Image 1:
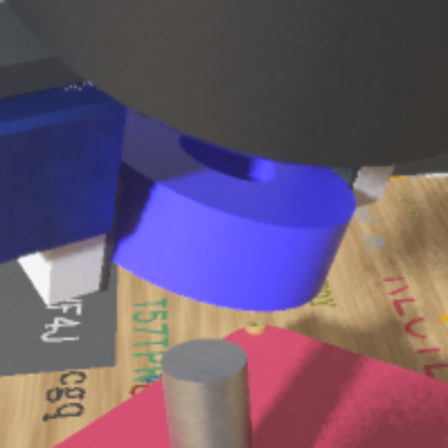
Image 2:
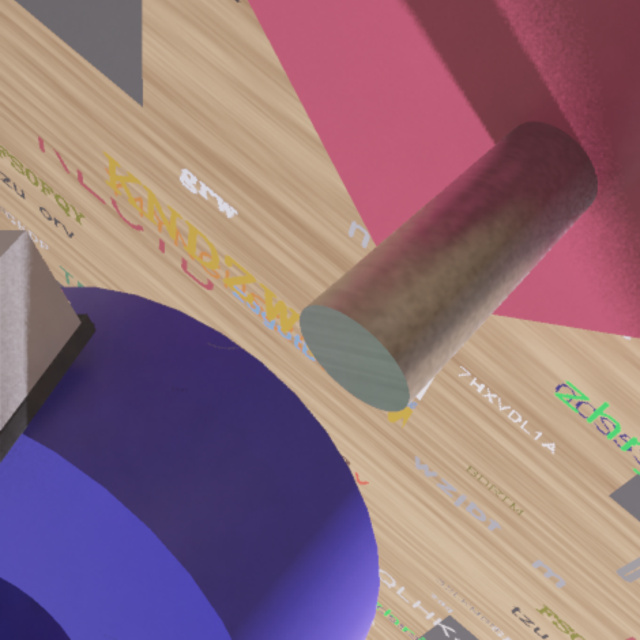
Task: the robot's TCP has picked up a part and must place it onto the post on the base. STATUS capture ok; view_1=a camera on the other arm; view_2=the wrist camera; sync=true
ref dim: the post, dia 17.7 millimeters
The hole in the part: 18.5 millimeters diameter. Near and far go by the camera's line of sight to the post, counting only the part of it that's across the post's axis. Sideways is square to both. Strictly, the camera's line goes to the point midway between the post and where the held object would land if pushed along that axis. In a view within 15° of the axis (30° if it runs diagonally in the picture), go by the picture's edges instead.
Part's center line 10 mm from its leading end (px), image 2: (70, 586)
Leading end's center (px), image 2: (156, 507)
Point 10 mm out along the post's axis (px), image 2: (291, 420)

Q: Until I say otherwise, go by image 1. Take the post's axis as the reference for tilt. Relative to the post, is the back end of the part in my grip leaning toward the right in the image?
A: Yes
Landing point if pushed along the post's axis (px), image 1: (211, 351)
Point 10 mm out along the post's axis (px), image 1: (199, 315)
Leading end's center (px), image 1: (201, 237)
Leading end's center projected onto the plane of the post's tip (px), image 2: (338, 339)
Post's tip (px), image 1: (203, 359)
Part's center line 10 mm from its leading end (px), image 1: (216, 190)
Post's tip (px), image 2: (353, 360)
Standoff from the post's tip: 25.1 mm

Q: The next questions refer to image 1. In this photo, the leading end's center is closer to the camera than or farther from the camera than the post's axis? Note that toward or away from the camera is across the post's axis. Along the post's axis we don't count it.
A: Farther

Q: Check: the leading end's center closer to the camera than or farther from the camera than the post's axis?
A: Farther
